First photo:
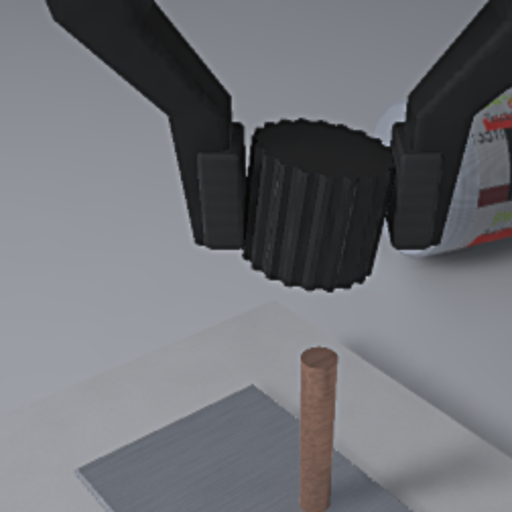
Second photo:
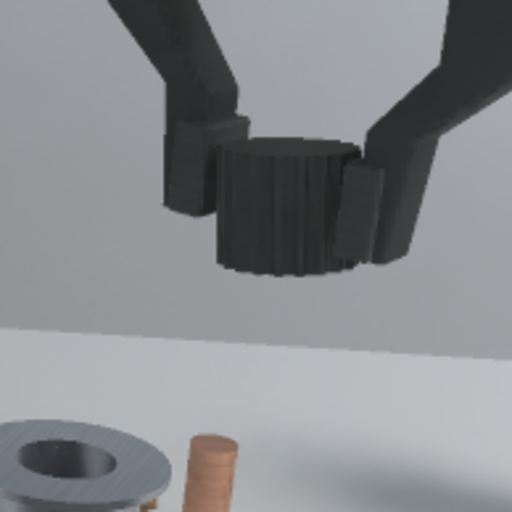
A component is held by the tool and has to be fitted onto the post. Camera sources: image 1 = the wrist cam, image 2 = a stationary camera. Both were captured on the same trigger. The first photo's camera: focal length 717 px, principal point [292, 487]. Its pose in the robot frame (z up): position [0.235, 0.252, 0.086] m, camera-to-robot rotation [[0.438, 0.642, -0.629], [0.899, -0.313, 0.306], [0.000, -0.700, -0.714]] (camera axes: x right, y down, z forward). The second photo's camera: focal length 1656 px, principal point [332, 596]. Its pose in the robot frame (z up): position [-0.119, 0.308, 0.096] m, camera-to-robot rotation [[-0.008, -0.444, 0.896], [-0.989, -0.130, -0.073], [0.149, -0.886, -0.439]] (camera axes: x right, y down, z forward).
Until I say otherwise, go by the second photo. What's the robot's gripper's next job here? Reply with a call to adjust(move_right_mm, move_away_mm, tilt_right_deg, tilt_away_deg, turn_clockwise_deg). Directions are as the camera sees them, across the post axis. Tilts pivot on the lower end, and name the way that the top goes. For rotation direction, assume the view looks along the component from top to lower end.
adjust(-7.7, -8.8, 8, -4, 0)
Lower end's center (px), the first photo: [307, 256]
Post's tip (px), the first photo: [319, 357]
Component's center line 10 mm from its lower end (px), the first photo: [317, 197]
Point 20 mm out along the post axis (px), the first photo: [322, 268]
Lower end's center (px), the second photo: [287, 262]
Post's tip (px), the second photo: [214, 443]
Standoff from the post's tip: 0.0283 m
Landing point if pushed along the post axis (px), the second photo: [264, 430]
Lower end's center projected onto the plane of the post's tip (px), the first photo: [304, 391]
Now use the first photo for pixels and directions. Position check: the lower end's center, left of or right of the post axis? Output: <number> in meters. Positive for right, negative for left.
-0.0027
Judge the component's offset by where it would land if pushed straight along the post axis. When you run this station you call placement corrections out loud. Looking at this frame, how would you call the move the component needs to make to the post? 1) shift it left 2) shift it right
2
